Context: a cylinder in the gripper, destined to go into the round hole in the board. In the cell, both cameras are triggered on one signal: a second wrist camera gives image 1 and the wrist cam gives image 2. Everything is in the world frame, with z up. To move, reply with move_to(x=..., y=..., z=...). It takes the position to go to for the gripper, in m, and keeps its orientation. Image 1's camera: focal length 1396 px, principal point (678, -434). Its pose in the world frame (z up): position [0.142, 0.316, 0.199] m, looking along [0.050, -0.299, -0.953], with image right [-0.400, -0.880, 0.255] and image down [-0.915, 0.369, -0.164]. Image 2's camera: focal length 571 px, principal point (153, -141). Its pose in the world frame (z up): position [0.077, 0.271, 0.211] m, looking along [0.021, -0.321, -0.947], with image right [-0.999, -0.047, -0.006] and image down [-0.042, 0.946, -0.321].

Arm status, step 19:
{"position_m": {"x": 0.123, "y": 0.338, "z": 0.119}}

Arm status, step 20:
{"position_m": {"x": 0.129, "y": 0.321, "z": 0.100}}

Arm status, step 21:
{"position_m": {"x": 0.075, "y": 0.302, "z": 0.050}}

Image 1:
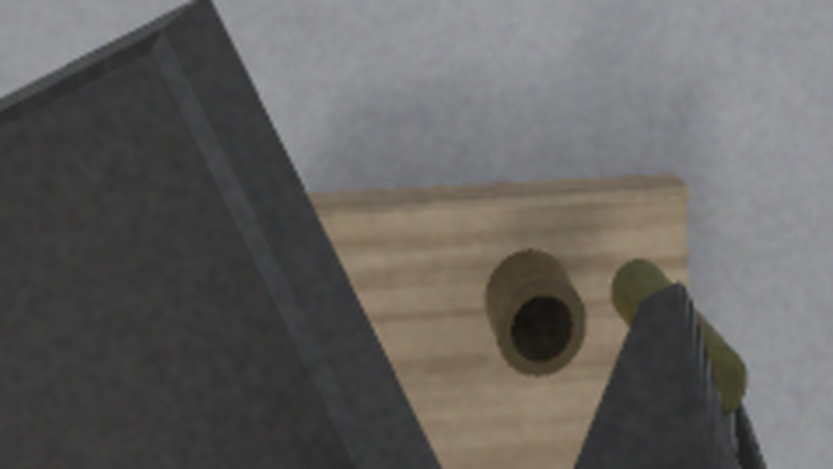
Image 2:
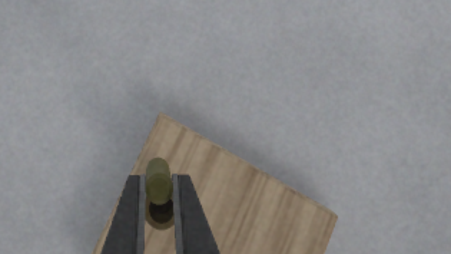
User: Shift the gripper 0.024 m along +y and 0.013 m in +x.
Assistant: move_to(x=0.088, y=0.326, z=0.050)
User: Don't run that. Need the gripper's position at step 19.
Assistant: {"x": 0.123, "y": 0.338, "z": 0.119}
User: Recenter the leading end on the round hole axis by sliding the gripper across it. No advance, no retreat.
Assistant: move_to(x=0.073, y=0.313, z=0.050)
